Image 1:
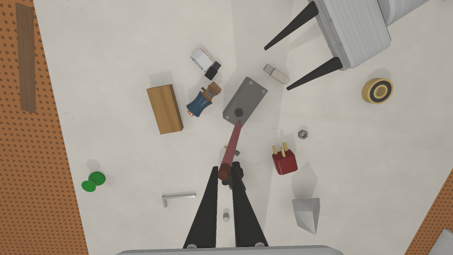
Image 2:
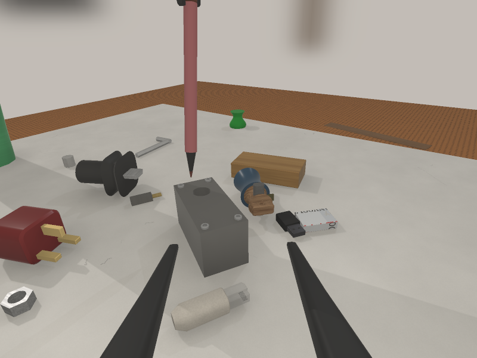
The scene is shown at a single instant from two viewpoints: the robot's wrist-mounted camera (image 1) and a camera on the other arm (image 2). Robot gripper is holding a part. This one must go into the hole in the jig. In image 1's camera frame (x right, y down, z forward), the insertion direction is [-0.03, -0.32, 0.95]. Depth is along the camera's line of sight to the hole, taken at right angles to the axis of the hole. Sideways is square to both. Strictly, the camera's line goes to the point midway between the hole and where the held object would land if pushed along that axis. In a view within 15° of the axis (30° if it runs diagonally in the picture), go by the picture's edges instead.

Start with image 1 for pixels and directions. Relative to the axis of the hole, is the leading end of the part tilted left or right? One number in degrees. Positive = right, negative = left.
12

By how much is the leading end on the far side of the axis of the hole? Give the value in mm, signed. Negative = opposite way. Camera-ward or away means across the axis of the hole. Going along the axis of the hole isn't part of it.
9

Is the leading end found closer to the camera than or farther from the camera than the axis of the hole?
Farther

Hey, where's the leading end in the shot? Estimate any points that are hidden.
[240, 120]

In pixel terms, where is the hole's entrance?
[238, 112]

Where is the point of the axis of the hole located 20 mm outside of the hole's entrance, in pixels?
[240, 115]

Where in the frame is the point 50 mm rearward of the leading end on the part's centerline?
[236, 132]

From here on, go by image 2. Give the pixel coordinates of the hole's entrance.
[201, 191]

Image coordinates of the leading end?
[191, 177]

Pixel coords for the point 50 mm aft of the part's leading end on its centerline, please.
[190, 117]

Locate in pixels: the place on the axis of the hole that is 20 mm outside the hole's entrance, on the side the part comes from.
[199, 170]

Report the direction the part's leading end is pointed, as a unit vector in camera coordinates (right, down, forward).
[-0.04, 0.96, 0.26]

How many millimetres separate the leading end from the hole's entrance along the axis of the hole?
12 mm

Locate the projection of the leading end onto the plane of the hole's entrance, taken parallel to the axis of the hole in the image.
[192, 189]

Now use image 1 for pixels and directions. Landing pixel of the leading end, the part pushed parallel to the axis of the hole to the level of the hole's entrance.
[239, 118]

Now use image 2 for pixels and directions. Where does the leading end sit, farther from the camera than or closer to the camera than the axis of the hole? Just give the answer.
Farther

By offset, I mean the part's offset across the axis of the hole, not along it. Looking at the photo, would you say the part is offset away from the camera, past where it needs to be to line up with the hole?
Yes
